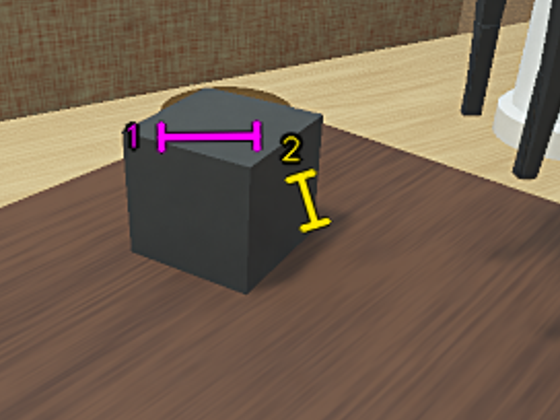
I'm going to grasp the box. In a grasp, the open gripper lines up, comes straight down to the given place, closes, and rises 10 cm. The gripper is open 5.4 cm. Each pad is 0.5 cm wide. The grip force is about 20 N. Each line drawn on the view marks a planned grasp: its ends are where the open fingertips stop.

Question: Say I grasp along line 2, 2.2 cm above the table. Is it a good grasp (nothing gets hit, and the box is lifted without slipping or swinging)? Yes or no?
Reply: No
